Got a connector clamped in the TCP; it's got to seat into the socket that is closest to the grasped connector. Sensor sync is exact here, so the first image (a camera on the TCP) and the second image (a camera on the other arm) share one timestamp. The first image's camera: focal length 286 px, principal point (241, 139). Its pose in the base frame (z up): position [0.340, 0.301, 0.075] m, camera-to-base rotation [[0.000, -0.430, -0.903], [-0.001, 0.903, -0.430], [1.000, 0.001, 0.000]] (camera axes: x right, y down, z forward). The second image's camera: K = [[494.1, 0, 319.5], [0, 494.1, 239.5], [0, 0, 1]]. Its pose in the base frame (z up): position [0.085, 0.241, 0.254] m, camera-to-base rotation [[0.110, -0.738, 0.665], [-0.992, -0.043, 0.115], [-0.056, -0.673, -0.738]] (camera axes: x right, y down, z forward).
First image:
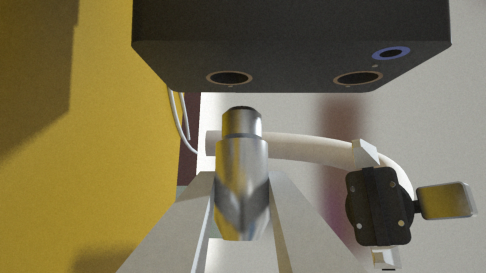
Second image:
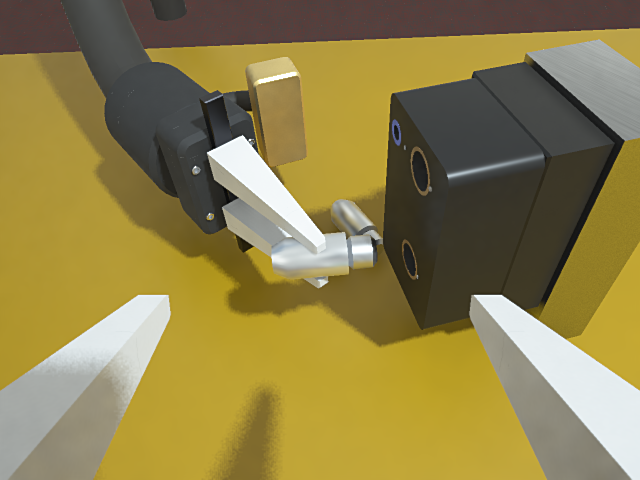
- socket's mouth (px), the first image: (229, 78)
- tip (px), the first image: (241, 110)
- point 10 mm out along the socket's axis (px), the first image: (229, 101)
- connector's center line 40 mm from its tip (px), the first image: (241, 213)
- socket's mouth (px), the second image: (409, 259)
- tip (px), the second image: (375, 250)
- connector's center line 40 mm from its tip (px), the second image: (292, 258)
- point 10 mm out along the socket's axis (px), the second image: (389, 264)
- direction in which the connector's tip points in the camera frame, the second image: [1.00, -0.09, 0.01]
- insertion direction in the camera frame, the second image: [0.97, -0.21, 0.12]
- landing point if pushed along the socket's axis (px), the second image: (406, 243)
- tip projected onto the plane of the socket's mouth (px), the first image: (241, 74)
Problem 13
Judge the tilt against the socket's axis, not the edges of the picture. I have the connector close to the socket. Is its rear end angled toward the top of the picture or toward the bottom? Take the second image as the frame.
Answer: Top
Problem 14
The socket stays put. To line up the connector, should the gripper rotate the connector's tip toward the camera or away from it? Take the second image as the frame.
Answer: Rotate the tip 6° away from the camera.
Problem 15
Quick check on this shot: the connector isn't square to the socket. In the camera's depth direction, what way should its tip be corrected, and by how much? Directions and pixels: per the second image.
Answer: Away from the camera, 6°
